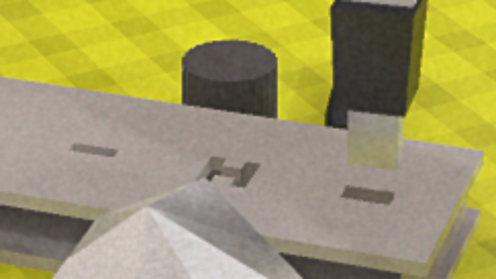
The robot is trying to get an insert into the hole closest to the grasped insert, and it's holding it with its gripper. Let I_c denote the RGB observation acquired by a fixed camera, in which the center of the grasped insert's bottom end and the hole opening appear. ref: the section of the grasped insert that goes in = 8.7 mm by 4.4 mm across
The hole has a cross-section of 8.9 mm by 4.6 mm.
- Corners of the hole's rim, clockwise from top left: (347, 184), (395, 192), (388, 204), (339, 196)
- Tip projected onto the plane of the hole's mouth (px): (372, 215)
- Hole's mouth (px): (367, 194)
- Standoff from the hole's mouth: 10.6 mm
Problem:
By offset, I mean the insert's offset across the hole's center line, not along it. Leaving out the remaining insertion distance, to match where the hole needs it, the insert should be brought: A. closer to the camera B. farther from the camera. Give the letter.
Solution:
B
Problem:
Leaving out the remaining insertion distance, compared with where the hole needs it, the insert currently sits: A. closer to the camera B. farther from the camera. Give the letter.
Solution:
A
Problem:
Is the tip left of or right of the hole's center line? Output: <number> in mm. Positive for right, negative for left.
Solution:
1.0
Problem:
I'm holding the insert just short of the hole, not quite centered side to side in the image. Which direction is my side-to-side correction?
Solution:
Leftward.
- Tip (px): (374, 162)
